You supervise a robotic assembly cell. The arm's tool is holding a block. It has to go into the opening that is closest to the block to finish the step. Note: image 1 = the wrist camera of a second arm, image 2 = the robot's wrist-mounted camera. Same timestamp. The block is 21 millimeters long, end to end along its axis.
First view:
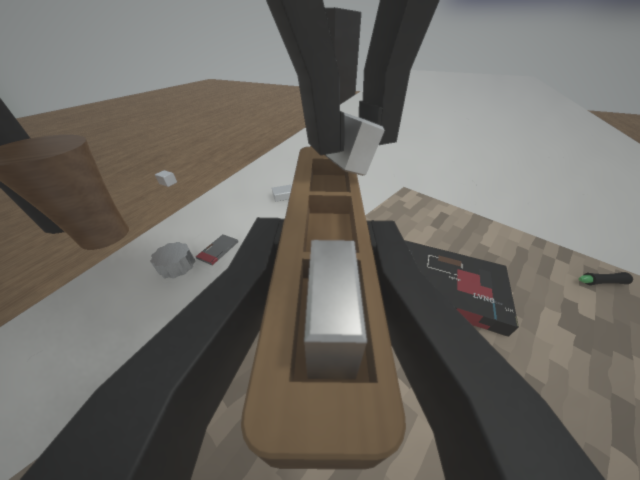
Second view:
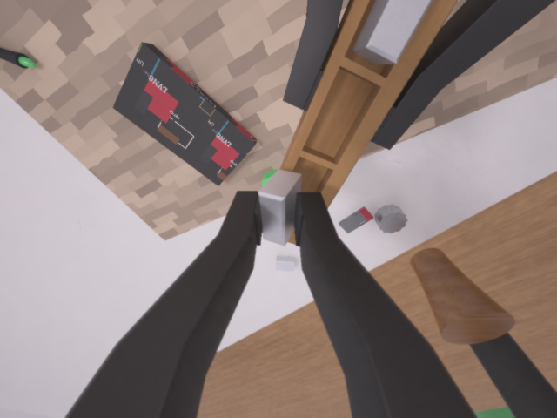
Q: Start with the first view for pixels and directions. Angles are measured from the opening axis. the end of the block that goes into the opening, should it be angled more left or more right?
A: right
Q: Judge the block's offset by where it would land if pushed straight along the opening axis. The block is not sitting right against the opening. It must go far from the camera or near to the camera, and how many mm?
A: Near to the camera, by 2 mm.
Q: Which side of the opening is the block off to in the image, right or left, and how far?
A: Right, 6 mm
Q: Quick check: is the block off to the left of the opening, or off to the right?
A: It's off to the right.
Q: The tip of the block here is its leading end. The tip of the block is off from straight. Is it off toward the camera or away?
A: toward
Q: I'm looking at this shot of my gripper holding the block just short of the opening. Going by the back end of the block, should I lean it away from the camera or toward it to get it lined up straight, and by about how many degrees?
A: Toward the camera, 14°
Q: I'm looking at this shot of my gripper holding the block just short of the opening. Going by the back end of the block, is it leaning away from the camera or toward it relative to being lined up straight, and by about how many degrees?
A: Away from the camera, 14°
